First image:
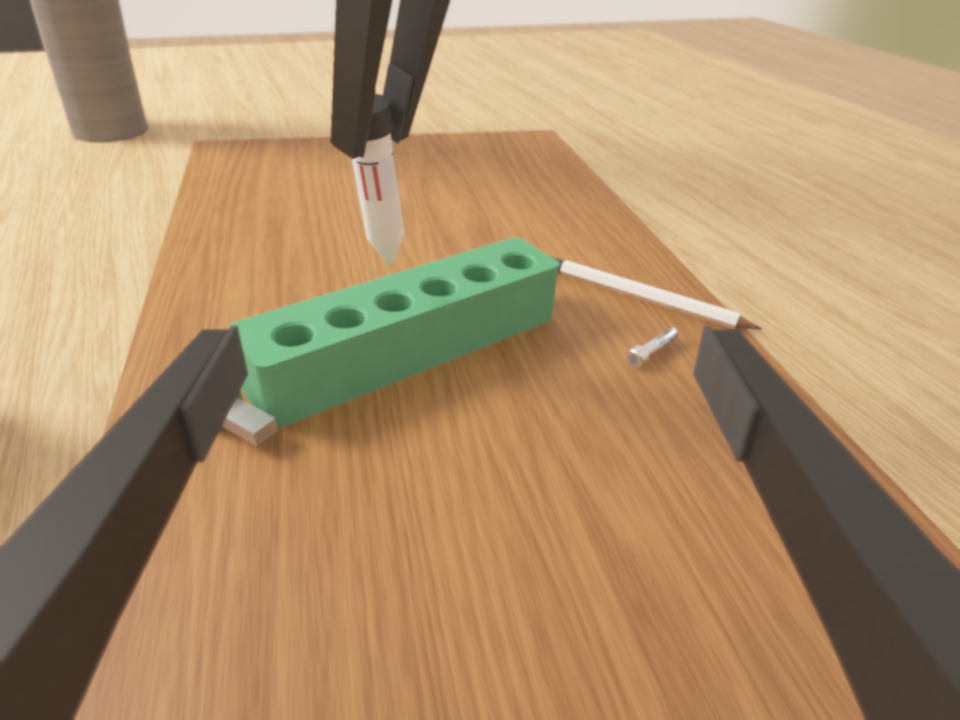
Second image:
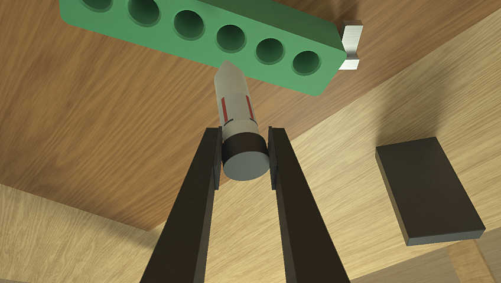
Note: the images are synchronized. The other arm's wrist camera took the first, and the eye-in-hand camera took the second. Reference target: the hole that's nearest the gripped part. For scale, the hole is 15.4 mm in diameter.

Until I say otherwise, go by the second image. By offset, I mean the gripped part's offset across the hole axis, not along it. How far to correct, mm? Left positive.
-1.6 mm
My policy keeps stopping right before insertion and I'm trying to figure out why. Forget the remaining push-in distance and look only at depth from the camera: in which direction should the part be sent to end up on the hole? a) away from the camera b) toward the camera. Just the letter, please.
b
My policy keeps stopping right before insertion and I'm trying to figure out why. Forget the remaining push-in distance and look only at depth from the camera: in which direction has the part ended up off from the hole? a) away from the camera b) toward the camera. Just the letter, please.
a
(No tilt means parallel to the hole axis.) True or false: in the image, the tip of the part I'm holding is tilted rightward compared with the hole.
False
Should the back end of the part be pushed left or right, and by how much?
Left, 9°
